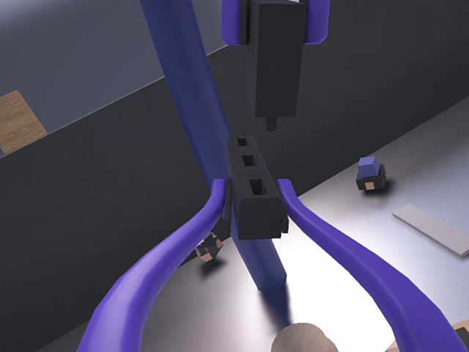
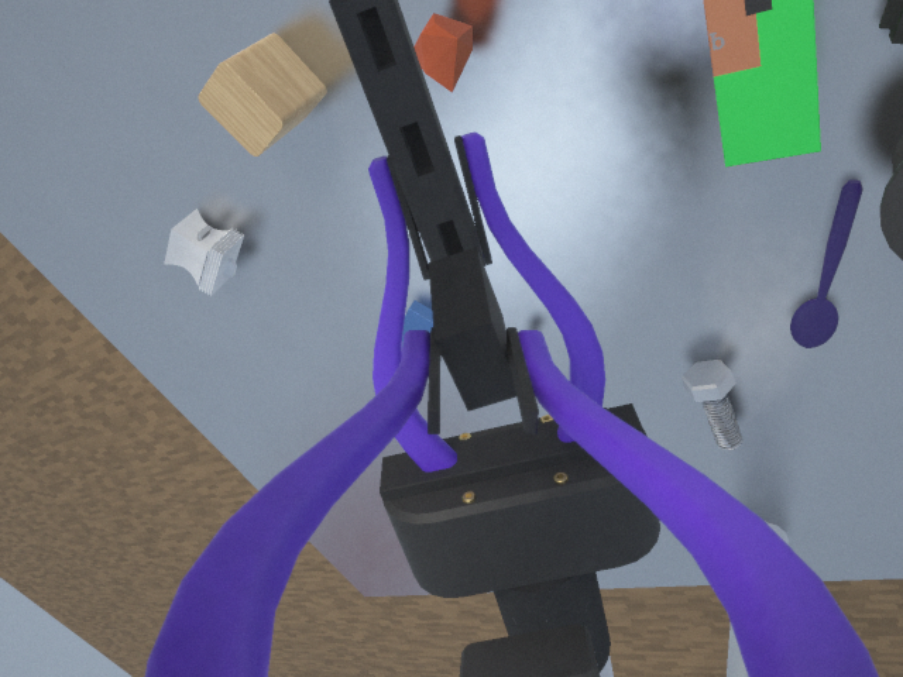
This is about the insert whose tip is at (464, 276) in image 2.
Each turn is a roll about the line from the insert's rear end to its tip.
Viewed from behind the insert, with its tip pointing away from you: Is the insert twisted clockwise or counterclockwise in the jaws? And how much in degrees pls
counterclockwise, 20 degrees
